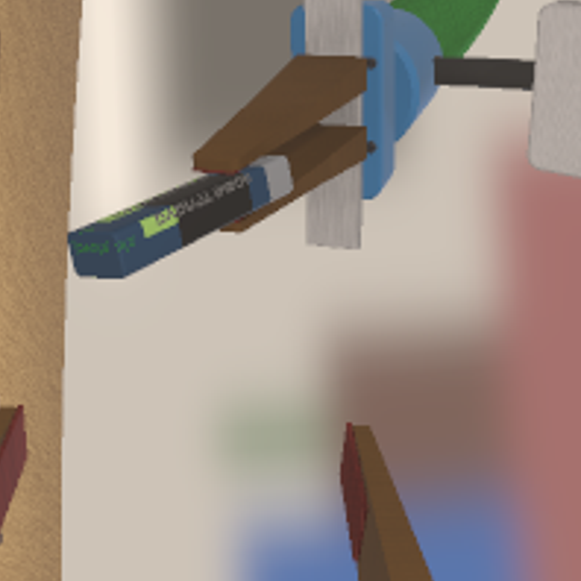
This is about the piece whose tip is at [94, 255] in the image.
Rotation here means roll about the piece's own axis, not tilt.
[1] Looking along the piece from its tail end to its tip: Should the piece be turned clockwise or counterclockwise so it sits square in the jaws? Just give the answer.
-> Counterclockwise

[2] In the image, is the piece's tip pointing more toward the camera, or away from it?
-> Toward

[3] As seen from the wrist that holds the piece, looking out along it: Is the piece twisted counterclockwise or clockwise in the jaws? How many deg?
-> 12 deg clockwise
